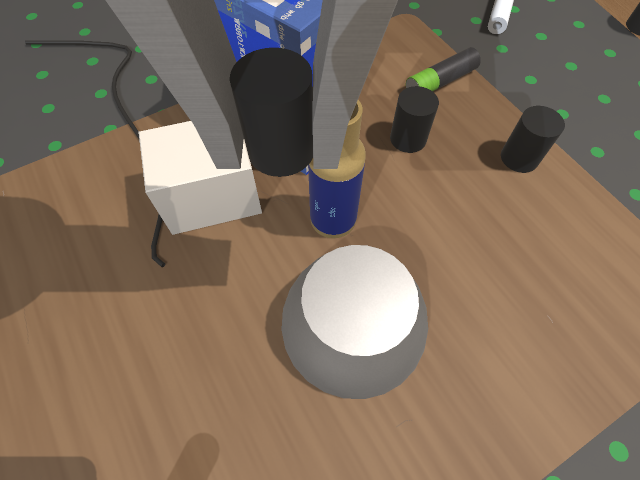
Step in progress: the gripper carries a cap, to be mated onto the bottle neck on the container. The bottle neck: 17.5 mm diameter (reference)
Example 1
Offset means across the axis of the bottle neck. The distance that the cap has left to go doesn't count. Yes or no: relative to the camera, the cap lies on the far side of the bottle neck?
No

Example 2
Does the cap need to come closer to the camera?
No.

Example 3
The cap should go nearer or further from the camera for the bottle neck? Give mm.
Further, 27 mm.

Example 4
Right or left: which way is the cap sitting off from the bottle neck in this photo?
left

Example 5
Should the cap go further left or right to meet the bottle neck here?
right
